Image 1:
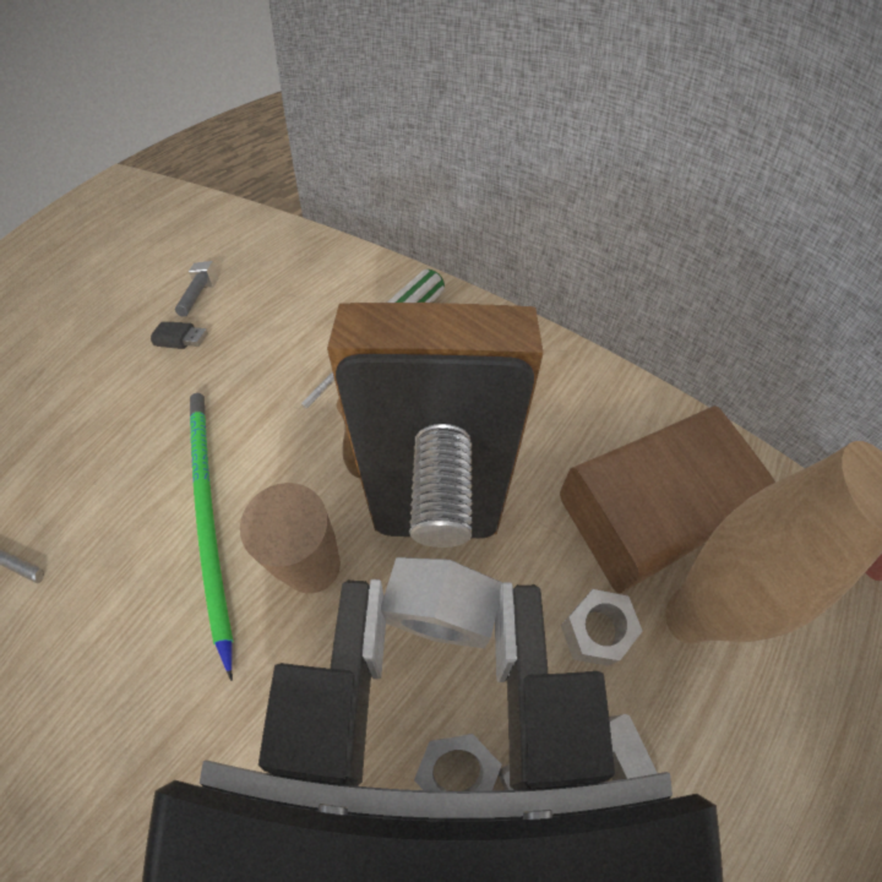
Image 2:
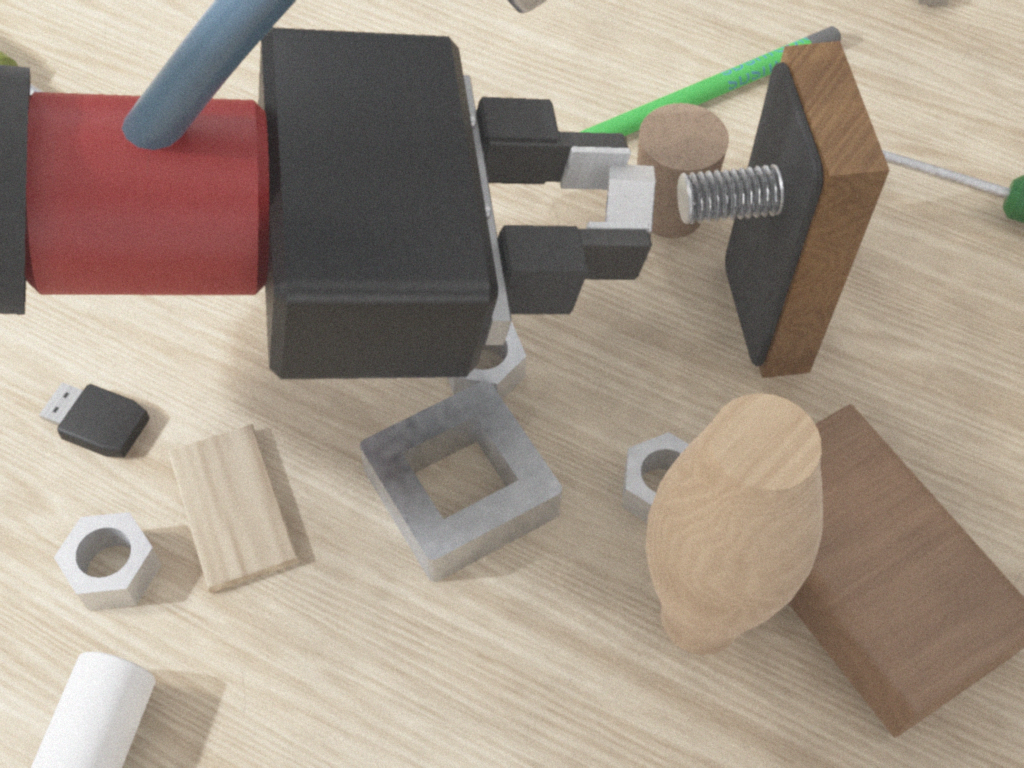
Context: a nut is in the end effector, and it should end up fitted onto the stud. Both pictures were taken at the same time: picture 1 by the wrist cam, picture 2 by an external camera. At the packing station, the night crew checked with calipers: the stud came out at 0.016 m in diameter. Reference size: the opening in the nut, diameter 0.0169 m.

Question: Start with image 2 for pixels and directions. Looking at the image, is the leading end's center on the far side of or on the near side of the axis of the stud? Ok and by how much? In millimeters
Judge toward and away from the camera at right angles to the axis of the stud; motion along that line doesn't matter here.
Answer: 0.8 mm to the far side

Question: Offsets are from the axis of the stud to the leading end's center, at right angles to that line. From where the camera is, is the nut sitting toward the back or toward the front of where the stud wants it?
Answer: back

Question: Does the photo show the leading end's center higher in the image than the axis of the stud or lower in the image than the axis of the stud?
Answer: lower

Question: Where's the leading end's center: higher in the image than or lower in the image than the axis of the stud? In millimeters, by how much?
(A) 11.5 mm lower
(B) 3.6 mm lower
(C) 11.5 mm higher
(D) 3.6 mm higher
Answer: B

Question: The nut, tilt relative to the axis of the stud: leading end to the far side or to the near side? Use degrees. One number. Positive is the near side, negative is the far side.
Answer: 9

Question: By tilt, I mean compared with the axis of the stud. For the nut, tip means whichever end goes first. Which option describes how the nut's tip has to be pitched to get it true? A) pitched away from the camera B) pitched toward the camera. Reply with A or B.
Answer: A

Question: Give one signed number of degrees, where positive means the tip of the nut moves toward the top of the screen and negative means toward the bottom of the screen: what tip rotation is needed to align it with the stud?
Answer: 10

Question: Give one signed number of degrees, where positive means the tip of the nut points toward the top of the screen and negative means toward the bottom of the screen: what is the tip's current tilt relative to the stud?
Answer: -10
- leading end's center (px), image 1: (448, 579)
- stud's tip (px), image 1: (440, 536)
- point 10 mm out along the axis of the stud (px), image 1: (439, 574)
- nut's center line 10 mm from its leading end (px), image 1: (438, 617)
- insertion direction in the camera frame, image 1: [0.02, -0.82, 0.57]
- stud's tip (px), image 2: (683, 199)
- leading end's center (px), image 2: (650, 214)
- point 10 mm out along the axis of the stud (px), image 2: (651, 202)
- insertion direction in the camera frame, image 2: [0.99, -0.11, 0.08]
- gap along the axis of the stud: 10.2 mm
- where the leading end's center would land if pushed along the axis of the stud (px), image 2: (683, 210)
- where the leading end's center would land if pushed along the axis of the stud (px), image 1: (449, 541)

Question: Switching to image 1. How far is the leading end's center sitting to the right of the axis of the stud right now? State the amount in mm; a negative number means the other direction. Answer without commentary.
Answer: 2.3

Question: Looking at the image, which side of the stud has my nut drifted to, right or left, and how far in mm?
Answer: Right, 2.3 mm

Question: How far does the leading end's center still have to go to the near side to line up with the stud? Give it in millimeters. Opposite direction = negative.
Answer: 2.9

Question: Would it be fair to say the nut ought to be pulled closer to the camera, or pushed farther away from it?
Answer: pulled
